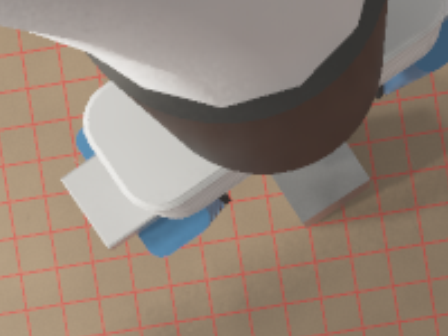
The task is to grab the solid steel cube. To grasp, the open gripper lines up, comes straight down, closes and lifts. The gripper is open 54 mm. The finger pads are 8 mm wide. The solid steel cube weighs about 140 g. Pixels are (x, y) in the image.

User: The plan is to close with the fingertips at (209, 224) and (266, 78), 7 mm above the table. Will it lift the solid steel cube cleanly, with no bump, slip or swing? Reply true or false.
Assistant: false
